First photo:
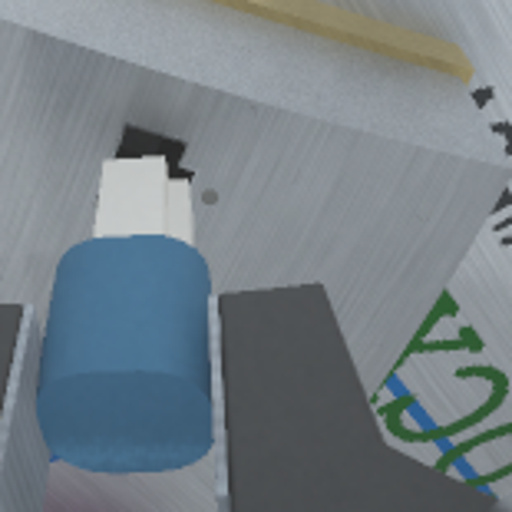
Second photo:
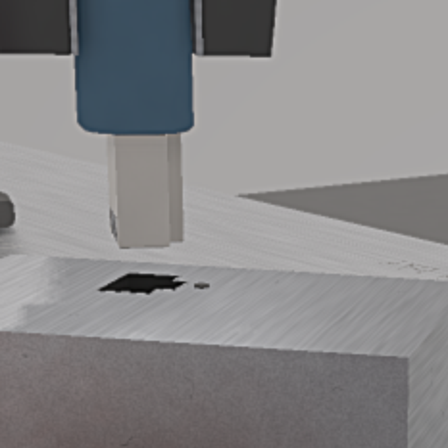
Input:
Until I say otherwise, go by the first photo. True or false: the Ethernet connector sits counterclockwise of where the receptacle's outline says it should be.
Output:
True.
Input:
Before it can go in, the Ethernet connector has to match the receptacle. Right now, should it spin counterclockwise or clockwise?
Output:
clockwise
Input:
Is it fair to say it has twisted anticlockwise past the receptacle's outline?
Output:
Yes
